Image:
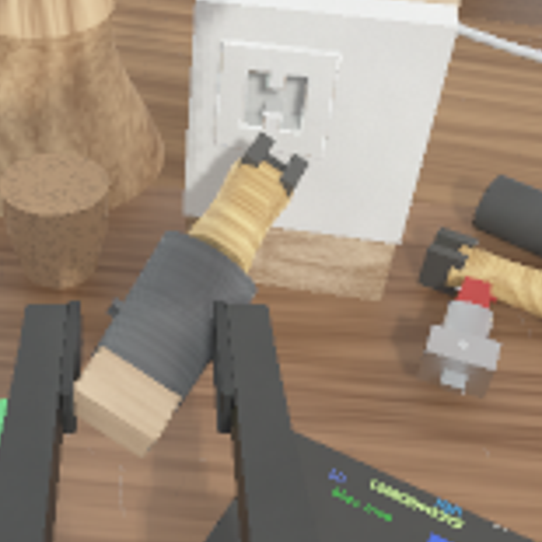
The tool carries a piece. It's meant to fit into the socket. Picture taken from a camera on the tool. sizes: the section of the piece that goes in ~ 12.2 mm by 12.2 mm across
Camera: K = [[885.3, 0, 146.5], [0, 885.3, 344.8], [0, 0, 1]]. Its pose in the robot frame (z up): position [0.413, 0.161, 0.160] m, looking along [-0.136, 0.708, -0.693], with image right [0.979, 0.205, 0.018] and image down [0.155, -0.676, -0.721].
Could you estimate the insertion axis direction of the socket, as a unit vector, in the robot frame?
[0.00, 1.00, 0.00]

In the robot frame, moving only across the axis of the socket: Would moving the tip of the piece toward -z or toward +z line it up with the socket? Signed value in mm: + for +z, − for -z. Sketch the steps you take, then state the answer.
Move to the right ≈ -2.4 mm, along [1.00, 0.00, -0.06]
Move further from the camera ≈ -5.2 mm, along [-0.06, 0.00, -1.00]
z: -2.4 × -0.06 + -5.2 × -1.0 = 5.3 mm
Answer: 5.3

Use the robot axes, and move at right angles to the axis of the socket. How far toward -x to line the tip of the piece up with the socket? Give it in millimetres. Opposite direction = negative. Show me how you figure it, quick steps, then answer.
Move to the right ≈ -2.4 mm, along [1.00, 0.00, -0.06]
Move further from the camera ≈ -5.2 mm, along [-0.06, 0.00, -1.00]
x: -2.4 × 1.0 + -5.2 × -0.06 = -2.1 mm
Answer: 2.1

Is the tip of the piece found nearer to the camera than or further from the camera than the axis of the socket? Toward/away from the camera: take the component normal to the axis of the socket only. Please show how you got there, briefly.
Tip at (272, 166), socket at (273, 102)
Gap along the axis ≈ 17.6 mm
Pushed straight in, it lands at (280, 125)
Its miss has a component of 21.0 px further from the camera
Scale that way ≈ 4.04 px/mm
Offset = 21.0 / 4.04 = 5.2 mm
Answer: further

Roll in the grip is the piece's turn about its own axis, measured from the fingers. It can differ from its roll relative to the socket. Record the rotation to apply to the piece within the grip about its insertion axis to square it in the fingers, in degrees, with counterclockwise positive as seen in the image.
+24°

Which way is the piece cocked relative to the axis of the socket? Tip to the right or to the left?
right

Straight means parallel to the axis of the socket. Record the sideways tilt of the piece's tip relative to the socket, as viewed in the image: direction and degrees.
Right, 12°

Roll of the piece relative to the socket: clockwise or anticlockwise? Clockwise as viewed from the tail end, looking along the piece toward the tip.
clockwise

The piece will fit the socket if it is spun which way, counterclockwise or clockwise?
counterclockwise
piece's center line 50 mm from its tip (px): (184, 304)
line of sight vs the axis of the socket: 28 degrees
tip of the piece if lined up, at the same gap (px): (265, 143)
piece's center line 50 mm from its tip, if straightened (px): (241, 320)
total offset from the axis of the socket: 5.8 mm
